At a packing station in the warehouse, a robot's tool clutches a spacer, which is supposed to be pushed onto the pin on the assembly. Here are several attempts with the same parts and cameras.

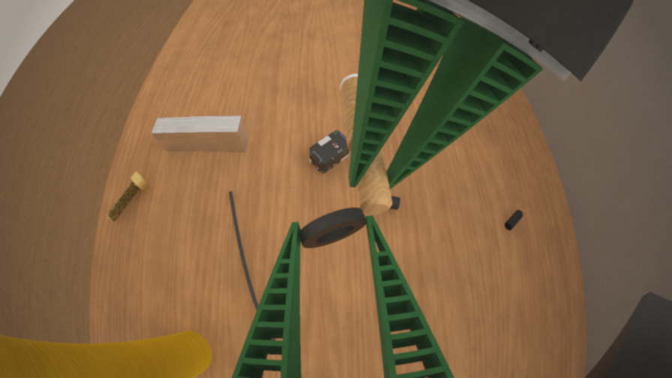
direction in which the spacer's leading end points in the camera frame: [-0.36, -0.85, 0.39]

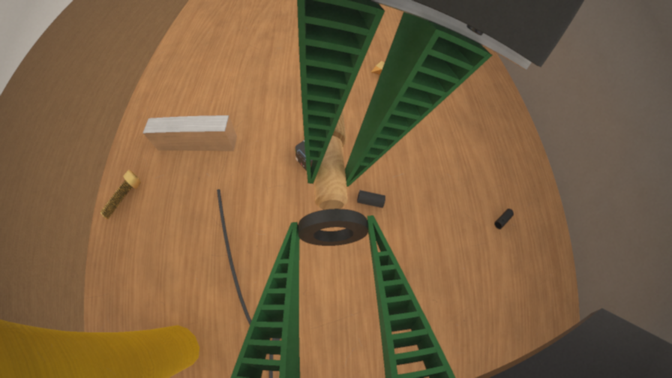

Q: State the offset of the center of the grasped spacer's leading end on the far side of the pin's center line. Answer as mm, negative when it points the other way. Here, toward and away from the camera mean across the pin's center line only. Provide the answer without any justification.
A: 0.0
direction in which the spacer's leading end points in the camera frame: [-0.07, -0.85, 0.52]

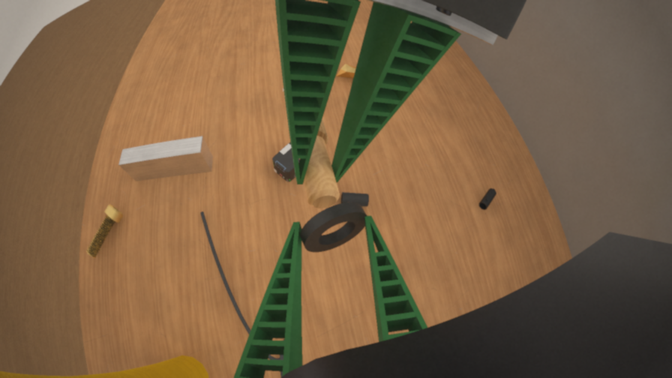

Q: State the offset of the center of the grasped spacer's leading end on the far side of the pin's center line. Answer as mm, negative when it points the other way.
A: 0.8
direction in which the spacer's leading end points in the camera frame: [-0.43, -0.74, 0.53]

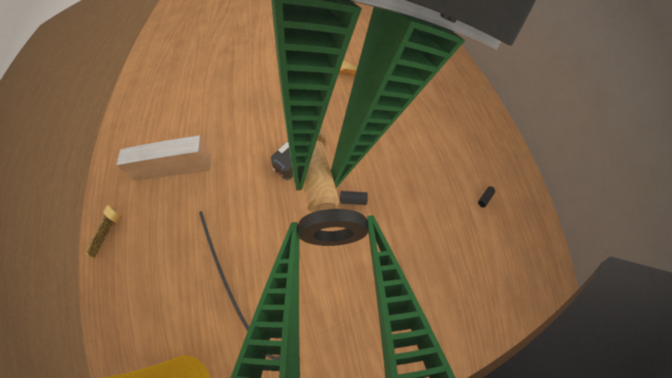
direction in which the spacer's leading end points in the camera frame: [-0.07, -0.85, 0.52]

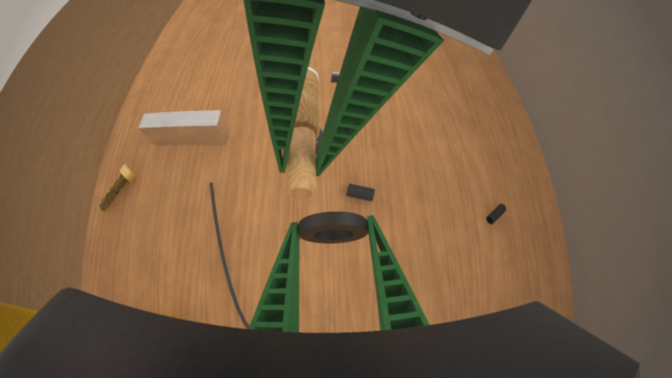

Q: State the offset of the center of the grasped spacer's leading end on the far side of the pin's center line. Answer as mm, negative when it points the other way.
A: -1.8
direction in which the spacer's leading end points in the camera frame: [-0.04, -0.89, 0.44]

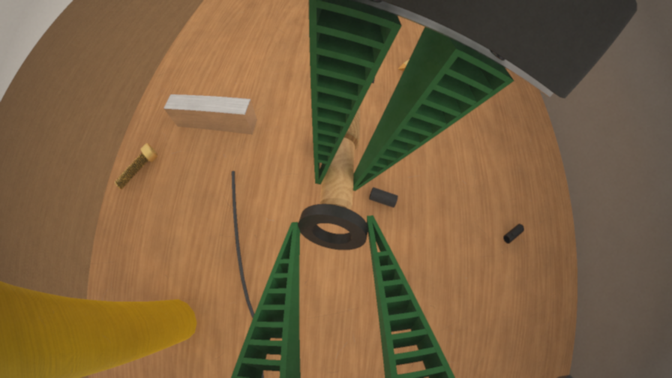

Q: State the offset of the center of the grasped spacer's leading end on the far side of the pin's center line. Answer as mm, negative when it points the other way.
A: -1.7
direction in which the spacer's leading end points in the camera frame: [0.20, -0.77, 0.61]

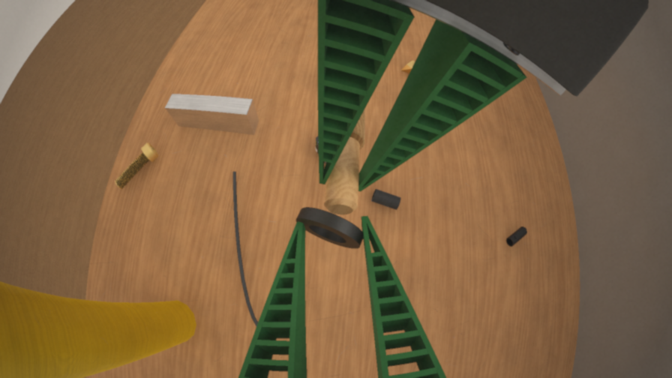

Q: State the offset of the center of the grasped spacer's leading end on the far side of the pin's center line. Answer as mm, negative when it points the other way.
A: 1.8
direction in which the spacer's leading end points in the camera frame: [0.37, -0.84, 0.38]

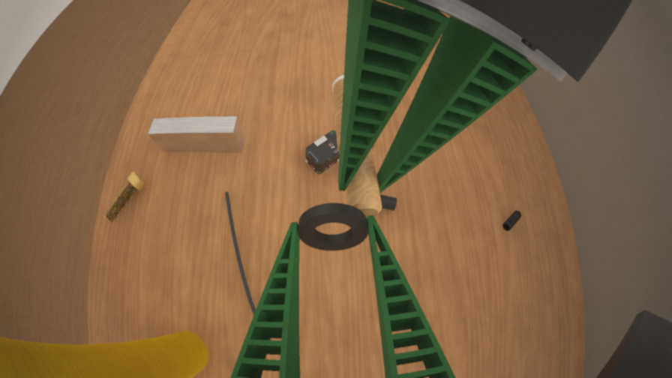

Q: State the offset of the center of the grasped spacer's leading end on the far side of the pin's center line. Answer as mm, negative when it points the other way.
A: 0.5
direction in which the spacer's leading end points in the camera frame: [-0.03, -0.74, 0.67]
